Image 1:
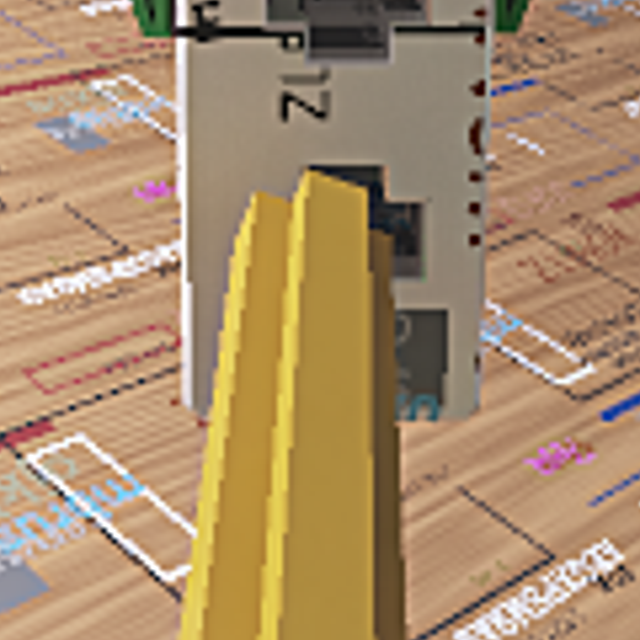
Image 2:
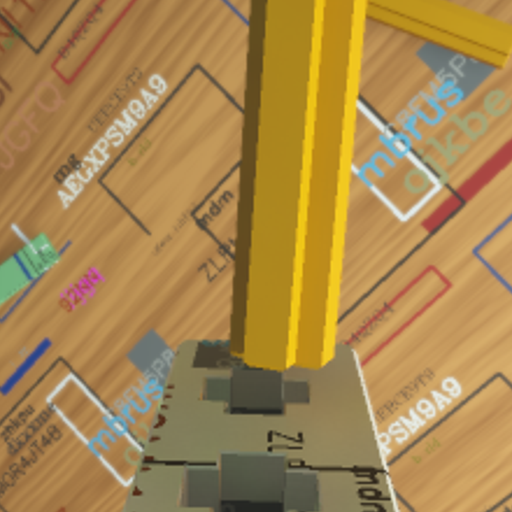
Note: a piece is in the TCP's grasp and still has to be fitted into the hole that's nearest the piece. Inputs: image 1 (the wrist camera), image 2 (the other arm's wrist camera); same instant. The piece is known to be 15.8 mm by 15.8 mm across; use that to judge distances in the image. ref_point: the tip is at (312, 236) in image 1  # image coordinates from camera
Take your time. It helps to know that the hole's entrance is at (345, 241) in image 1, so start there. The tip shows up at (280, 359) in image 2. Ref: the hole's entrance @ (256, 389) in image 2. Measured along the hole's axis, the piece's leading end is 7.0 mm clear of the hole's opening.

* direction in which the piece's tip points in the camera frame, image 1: [0.11, -0.42, 0.90]
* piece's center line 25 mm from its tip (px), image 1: (306, 352)
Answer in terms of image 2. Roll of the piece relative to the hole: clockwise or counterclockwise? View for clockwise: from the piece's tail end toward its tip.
clockwise
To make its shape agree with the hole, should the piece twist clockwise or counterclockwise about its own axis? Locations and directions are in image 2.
counterclockwise
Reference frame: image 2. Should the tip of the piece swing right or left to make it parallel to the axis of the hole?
right
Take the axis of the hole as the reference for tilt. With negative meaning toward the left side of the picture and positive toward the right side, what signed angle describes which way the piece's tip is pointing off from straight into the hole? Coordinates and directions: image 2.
-2°
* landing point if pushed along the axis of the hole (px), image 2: (279, 397)
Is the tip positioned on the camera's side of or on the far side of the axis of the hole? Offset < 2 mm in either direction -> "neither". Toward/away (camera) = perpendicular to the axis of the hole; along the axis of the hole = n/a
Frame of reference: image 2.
camera's side
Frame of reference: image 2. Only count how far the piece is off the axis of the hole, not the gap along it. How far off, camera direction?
3 mm too close to the camera.
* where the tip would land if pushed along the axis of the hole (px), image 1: (311, 216)
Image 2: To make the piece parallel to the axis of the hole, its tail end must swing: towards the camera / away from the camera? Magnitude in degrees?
9 deg towards
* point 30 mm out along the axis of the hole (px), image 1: (357, 338)
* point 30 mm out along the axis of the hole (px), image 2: (260, 216)
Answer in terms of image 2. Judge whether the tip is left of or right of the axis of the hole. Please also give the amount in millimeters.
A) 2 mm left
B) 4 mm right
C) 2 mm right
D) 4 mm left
B
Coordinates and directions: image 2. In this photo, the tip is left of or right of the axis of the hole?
right
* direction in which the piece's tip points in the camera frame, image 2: [-0.06, 0.98, 0.21]
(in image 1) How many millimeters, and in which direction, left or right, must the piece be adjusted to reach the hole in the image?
4 mm, right
